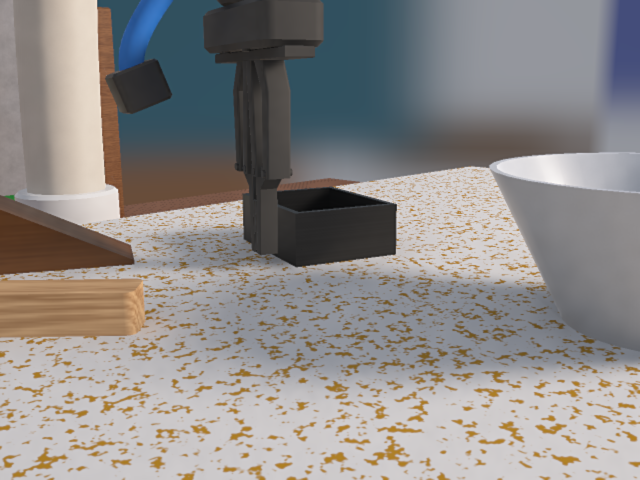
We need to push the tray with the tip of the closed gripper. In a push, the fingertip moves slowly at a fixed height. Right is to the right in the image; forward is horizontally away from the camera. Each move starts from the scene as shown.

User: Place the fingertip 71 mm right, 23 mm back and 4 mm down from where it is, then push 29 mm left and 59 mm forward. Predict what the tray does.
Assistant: It slides along with almost no turn.

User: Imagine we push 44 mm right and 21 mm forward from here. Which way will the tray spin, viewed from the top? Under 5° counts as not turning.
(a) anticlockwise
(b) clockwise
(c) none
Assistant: a

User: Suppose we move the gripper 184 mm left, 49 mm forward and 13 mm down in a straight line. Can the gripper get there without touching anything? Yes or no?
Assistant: No

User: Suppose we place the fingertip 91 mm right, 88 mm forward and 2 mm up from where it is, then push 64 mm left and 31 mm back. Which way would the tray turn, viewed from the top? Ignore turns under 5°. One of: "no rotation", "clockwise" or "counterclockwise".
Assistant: no rotation

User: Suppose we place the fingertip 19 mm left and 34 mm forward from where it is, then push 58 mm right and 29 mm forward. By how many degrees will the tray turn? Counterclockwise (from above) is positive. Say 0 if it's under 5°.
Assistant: 0

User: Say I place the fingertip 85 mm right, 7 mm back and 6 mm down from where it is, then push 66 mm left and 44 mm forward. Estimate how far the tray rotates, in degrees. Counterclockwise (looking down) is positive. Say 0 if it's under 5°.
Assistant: -21

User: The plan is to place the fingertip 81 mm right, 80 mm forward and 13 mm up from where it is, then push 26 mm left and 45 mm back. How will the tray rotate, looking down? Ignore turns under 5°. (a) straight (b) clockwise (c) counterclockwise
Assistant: b

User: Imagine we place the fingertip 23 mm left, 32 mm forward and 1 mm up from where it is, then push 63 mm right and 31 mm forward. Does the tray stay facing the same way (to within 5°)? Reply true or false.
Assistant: true

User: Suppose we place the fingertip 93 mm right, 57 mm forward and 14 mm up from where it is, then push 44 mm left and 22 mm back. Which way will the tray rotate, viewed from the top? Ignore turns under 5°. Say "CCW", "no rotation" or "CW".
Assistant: CW

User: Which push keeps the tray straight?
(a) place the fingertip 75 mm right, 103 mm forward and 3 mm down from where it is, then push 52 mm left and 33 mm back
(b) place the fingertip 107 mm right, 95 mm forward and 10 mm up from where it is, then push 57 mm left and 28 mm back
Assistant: (b)

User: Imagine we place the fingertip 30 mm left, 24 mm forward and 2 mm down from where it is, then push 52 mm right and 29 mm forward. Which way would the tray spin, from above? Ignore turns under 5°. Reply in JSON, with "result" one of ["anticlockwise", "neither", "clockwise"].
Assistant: {"result": "neither"}

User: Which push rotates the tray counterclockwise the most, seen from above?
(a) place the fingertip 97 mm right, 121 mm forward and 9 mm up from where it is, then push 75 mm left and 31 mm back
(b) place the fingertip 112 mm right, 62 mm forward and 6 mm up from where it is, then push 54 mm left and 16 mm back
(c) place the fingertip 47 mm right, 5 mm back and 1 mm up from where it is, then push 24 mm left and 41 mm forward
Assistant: (a)

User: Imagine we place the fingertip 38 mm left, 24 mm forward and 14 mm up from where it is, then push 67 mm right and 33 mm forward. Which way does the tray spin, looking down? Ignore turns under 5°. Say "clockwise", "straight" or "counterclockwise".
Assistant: straight
